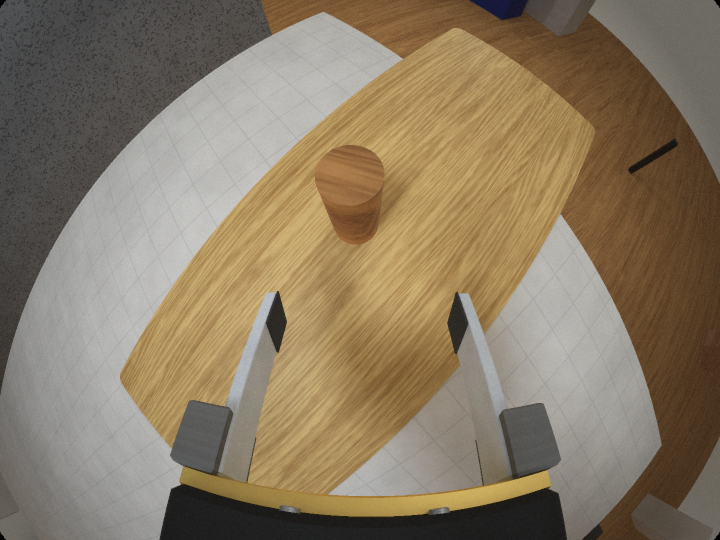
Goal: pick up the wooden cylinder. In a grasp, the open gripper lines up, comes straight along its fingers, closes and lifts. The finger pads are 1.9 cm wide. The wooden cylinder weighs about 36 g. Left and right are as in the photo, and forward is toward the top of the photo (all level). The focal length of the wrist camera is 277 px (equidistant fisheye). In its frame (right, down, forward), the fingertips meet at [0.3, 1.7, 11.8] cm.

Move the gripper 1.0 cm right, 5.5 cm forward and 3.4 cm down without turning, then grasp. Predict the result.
It's held firmly, and lifts cleanly.

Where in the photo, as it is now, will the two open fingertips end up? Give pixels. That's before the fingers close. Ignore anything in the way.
[321, 213] and [445, 214]

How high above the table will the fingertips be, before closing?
3.5 cm
